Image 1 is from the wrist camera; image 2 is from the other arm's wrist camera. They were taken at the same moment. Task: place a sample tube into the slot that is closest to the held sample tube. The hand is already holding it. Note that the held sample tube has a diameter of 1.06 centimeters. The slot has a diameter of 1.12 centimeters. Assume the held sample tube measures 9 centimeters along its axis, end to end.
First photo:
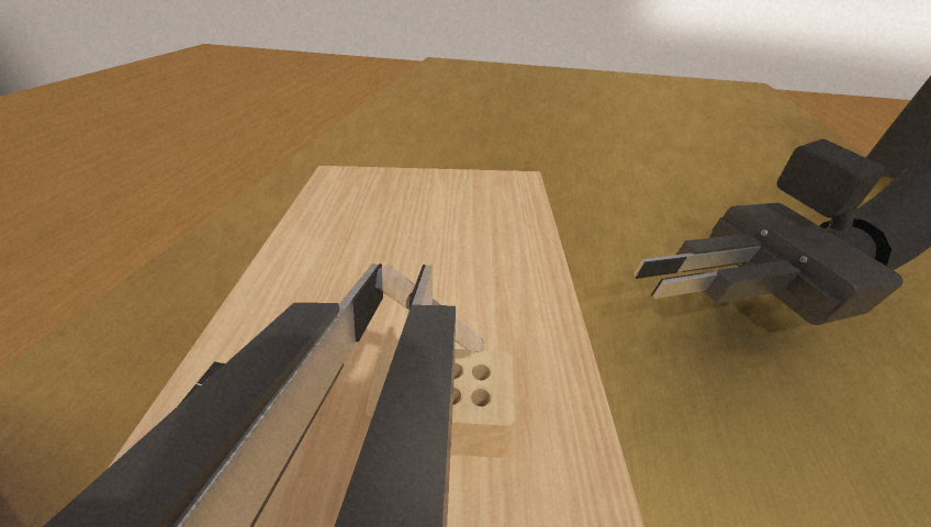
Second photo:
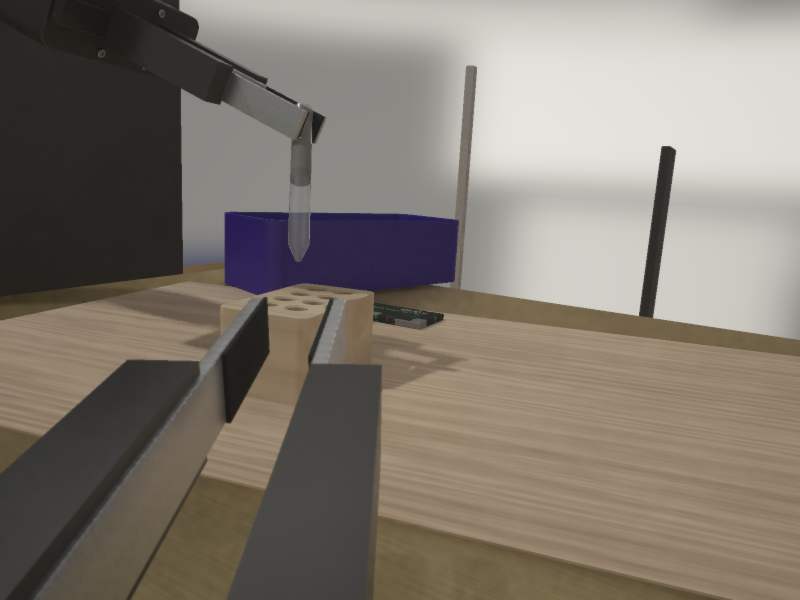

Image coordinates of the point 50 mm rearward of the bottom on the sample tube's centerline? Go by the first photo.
(436, 315)

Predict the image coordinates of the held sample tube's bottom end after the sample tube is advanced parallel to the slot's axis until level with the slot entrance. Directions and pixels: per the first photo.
(480, 372)

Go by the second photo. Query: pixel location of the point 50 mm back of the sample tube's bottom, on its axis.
(300, 173)

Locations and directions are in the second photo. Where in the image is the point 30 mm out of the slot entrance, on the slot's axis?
(299, 247)

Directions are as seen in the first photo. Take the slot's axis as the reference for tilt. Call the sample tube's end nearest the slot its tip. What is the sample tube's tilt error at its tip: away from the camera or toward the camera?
The tip is off by 19° away from the camera.

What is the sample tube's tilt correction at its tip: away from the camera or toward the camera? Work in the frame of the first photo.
The tip needs 19° toward the camera.

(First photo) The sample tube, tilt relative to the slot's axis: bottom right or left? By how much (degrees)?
right, 27°

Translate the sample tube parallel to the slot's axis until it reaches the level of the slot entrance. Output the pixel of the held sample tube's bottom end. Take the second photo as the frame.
(297, 307)

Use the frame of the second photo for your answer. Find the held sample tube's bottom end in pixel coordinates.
(298, 261)

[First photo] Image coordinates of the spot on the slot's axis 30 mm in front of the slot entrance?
(483, 341)

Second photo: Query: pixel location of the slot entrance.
(297, 308)

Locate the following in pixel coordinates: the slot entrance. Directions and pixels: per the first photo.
(481, 371)

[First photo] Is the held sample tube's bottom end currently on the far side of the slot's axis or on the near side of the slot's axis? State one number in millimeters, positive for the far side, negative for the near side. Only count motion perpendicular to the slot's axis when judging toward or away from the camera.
-0.6

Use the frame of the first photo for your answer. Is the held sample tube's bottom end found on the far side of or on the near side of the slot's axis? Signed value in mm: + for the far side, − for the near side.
-0.6

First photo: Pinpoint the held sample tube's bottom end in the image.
(482, 349)
